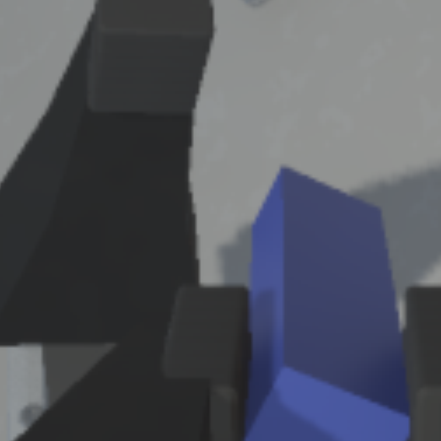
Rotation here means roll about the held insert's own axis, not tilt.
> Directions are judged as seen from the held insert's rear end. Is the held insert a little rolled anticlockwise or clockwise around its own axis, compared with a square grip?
Clockwise
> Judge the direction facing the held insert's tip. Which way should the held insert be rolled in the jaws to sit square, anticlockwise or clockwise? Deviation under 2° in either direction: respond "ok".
Clockwise
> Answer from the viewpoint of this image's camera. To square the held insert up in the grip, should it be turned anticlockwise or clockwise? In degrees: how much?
Anticlockwise, 25.5°
